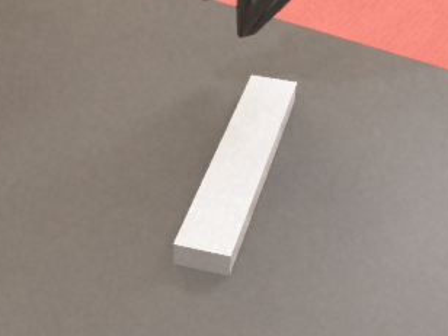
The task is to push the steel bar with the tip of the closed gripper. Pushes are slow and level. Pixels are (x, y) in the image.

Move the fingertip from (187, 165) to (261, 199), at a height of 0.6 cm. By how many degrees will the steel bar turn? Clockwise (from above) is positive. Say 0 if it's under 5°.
-27
